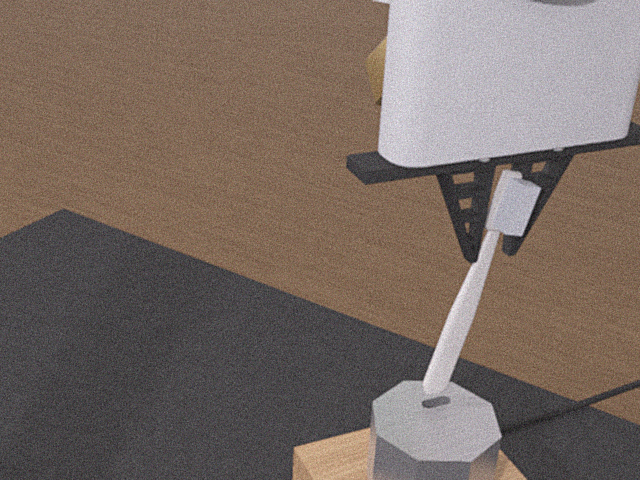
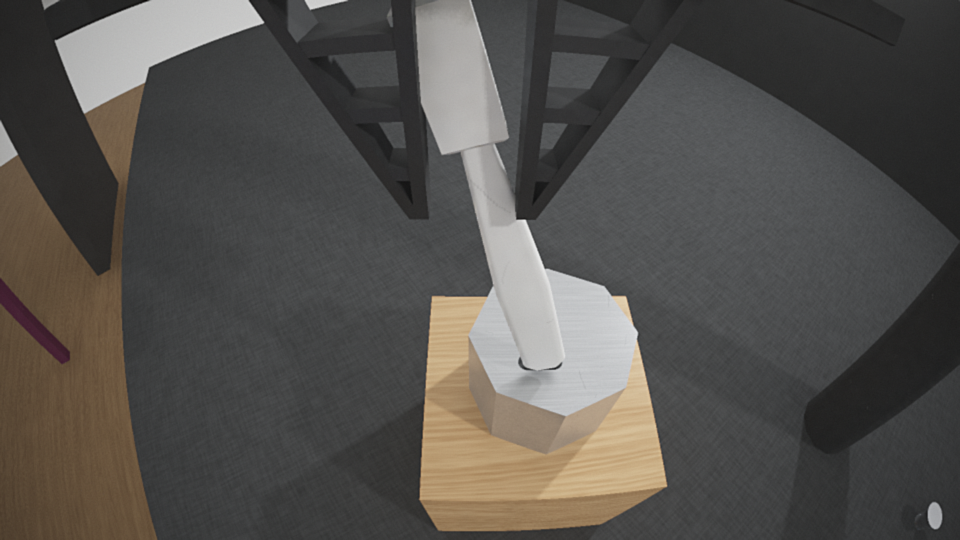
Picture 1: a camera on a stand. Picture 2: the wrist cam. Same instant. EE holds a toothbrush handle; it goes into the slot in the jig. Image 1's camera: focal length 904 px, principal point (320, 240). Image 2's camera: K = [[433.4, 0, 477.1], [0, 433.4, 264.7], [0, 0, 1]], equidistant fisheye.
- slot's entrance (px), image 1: (436, 401)
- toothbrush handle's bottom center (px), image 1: (431, 392)
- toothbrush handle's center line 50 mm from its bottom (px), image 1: (470, 292)
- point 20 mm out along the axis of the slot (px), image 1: (441, 364)
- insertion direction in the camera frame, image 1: [-0.05, 0.88, 0.47]
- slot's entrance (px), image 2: (540, 361)
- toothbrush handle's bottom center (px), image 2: (545, 364)
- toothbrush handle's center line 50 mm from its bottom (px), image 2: (512, 258)
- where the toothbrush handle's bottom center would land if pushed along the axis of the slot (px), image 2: (544, 370)
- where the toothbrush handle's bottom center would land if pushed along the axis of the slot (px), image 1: (431, 398)

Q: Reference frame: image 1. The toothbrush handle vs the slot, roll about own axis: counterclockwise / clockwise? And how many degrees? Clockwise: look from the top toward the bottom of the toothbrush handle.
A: counterclockwise, 2.1°

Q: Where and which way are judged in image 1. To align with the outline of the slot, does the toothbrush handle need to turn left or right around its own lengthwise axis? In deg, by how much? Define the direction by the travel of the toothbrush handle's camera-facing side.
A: left, 2.1°

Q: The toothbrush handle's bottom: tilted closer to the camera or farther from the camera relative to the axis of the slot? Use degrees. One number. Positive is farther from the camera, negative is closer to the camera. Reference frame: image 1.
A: -10.2

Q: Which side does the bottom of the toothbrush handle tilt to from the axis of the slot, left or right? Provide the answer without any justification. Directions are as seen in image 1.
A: left

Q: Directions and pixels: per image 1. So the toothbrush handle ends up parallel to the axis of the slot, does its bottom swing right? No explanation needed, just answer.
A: yes

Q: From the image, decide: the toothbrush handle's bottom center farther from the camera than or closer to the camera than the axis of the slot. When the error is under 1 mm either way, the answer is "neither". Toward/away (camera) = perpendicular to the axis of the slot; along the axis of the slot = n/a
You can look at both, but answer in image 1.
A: farther
